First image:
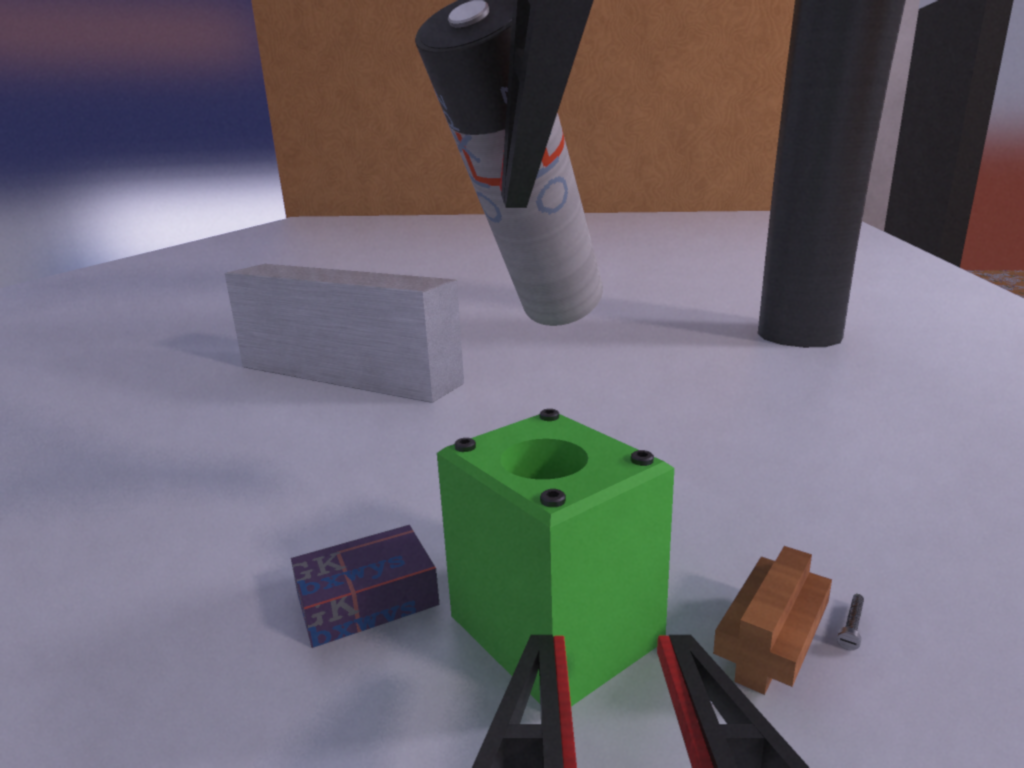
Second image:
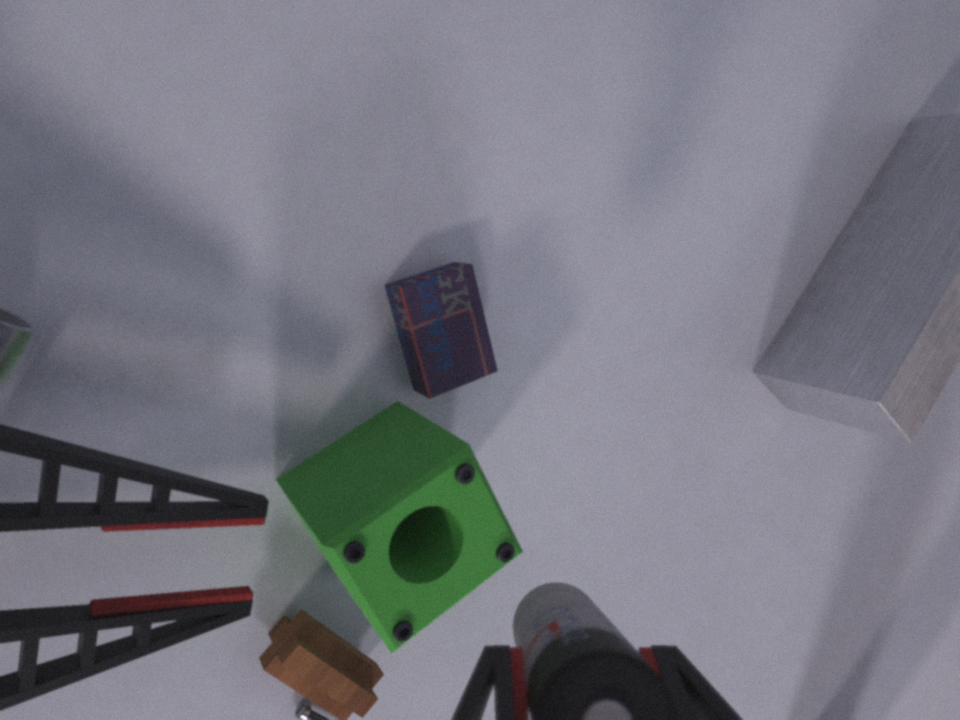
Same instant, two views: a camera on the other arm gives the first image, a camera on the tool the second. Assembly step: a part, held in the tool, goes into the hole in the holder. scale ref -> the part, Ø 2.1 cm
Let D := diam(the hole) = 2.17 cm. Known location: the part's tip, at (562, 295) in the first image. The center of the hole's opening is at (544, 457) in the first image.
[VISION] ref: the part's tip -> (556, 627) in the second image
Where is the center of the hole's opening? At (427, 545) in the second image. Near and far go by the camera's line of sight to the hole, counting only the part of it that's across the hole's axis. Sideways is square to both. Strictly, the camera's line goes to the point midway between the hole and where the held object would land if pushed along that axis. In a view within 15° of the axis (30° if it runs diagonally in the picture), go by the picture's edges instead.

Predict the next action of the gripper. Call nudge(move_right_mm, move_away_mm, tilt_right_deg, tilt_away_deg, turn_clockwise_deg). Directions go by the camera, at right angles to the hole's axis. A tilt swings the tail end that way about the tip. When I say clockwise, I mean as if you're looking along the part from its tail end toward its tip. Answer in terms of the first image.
nudge(-5.4, -19.4, 13, 31, 0)
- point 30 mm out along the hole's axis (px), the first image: (541, 341)
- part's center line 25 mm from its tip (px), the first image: (537, 219)
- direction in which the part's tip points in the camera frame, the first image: [0.28, 0.60, 0.75]
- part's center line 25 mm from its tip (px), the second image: (569, 652)
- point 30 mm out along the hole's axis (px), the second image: (479, 595)
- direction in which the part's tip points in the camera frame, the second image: [0.00, 0.15, 0.99]
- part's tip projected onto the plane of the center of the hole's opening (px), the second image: (485, 565)
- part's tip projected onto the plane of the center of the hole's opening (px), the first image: (564, 424)
